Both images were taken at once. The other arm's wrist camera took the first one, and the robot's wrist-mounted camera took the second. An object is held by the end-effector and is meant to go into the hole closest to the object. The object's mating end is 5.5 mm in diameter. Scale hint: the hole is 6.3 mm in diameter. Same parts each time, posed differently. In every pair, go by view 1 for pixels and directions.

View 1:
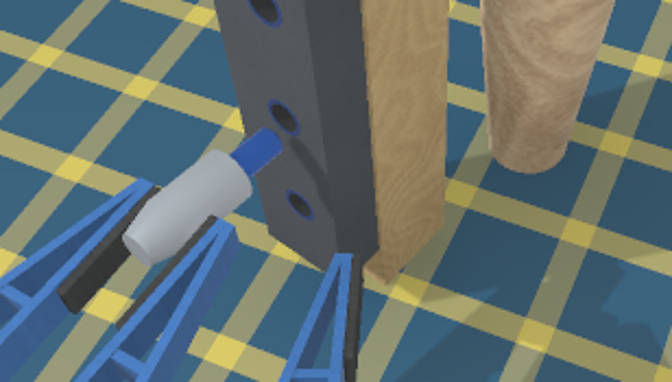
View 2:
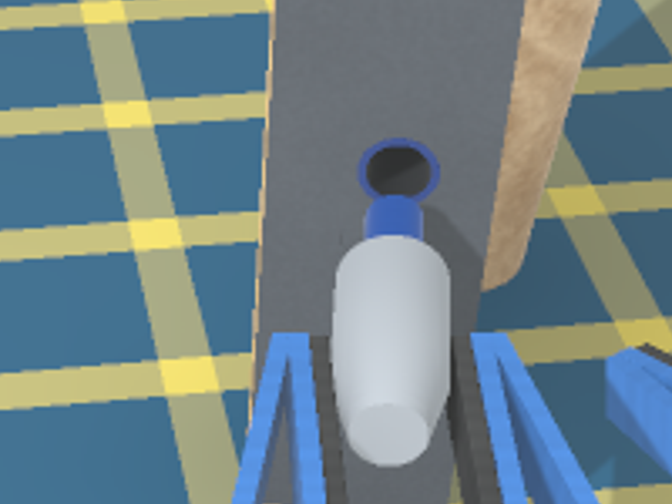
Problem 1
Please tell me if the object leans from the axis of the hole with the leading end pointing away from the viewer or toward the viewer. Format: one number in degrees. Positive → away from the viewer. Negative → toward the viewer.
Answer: 2

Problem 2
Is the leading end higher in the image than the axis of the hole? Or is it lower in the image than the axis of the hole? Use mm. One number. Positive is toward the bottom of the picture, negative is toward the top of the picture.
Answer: 1.6

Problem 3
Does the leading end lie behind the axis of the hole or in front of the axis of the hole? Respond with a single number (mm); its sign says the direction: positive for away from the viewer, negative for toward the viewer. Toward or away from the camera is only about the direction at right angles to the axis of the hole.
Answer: 2.2

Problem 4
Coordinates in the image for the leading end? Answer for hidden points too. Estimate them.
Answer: [274, 138]

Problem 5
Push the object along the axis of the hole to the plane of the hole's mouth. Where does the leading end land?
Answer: [285, 128]

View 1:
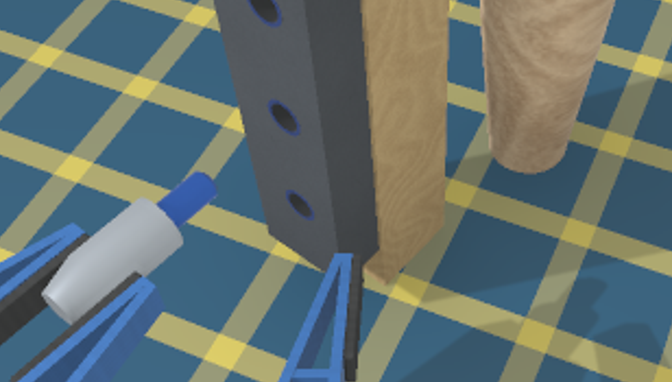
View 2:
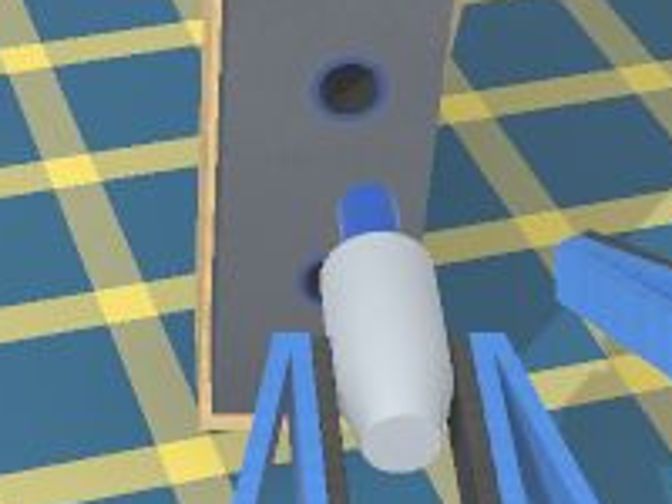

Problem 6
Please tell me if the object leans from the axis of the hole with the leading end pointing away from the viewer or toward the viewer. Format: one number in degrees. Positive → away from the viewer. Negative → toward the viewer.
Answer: 0

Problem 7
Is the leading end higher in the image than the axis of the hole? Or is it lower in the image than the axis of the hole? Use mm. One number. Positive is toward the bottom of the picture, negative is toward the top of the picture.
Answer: 0.0

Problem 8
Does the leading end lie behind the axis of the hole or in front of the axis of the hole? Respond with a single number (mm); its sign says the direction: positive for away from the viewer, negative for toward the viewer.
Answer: 0.0

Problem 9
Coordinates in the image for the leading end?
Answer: [208, 181]

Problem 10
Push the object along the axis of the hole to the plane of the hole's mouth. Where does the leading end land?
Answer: [284, 117]
